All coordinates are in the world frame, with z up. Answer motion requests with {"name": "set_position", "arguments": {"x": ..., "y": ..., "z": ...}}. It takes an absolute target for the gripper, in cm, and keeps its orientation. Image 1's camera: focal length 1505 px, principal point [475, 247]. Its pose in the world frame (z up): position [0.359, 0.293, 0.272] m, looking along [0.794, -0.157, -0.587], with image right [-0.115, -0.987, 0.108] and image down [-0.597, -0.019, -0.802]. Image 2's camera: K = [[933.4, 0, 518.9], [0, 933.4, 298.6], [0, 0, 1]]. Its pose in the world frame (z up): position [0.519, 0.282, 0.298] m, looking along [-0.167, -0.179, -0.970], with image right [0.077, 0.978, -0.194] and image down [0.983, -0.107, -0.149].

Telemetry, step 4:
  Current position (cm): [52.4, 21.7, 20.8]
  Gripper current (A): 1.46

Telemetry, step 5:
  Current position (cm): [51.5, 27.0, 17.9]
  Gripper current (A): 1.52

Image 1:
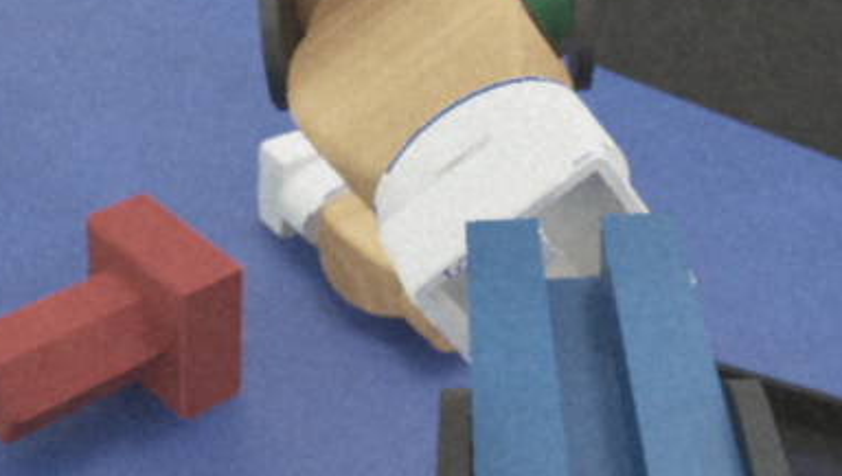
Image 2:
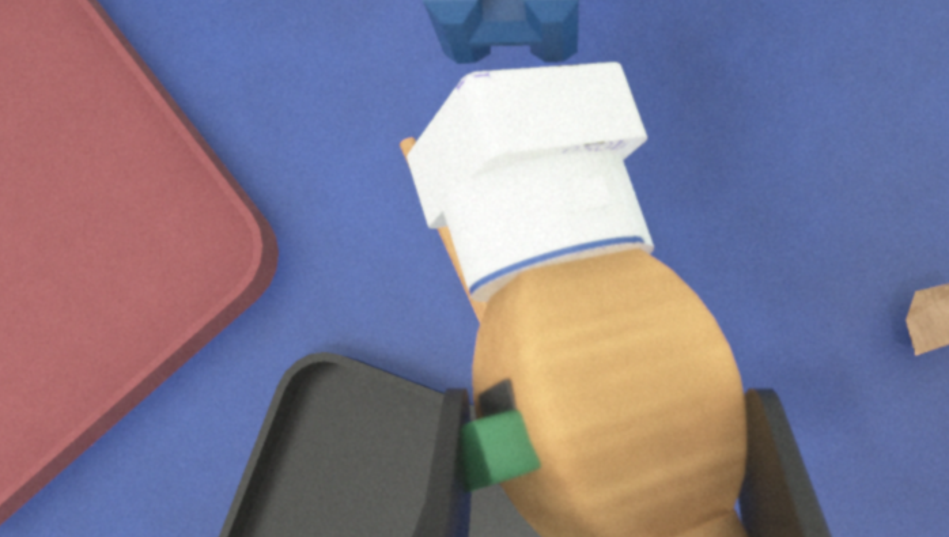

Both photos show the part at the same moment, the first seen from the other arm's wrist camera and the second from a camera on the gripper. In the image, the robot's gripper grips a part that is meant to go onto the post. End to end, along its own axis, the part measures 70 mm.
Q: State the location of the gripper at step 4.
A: [52.4, 21.7, 20.8]
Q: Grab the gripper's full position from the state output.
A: [51.5, 27.0, 17.9]
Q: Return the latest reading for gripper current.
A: 1.52 A
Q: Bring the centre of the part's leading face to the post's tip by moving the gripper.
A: {"name": "set_position", "arguments": {"x": 50.8, "y": 27.1, "z": 18.4}}
